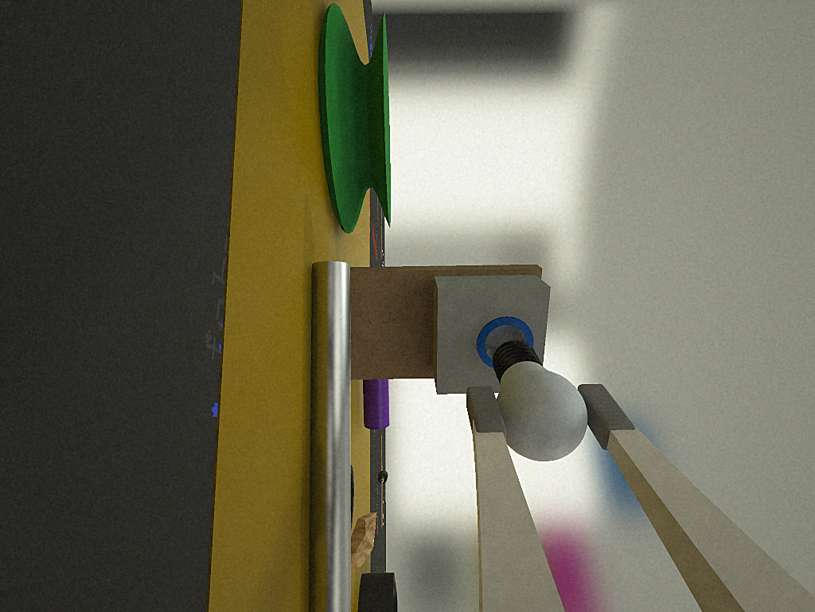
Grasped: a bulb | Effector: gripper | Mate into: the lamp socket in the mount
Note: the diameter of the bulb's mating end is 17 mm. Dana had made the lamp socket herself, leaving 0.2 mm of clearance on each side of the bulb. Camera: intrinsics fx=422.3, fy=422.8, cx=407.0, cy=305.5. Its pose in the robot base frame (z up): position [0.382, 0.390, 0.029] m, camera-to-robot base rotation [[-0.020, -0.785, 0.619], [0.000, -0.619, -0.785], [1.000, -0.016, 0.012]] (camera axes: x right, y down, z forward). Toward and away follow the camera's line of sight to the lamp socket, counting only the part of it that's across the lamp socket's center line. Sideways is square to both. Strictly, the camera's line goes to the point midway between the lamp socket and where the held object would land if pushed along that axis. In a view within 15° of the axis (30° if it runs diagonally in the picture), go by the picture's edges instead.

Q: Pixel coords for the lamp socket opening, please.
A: [505, 344]

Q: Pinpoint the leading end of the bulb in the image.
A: [513, 358]

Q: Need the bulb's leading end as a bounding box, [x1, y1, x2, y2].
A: [493, 340, 533, 375]

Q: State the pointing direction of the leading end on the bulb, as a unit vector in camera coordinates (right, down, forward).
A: [0.00, -0.38, 0.92]

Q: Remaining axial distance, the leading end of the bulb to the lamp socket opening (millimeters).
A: 17 mm

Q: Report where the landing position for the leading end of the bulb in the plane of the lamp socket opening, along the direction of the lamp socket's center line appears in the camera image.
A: [503, 341]

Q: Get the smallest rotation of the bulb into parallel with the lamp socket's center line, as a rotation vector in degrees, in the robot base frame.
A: [0, 1, -5]

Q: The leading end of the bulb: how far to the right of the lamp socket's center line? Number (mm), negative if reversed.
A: 0

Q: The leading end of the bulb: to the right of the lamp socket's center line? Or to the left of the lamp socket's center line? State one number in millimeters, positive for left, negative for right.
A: 0

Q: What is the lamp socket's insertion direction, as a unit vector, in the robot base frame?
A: [0.83, -0.55, 0.00]

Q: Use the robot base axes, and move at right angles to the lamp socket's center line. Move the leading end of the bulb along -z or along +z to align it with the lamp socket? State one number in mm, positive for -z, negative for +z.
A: -1

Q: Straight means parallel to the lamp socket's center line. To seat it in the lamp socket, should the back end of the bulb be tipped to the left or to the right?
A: right

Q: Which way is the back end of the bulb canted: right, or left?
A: It's canted left.

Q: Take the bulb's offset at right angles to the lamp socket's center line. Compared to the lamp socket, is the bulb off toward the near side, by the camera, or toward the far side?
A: Toward the near side, 2 mm.

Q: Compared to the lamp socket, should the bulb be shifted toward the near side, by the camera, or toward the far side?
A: Toward the far side, 2 mm.

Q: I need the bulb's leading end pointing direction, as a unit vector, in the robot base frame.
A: [0.87, -0.49, 0.01]

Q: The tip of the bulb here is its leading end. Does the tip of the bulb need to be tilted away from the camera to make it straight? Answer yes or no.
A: yes

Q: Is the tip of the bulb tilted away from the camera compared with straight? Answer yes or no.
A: no
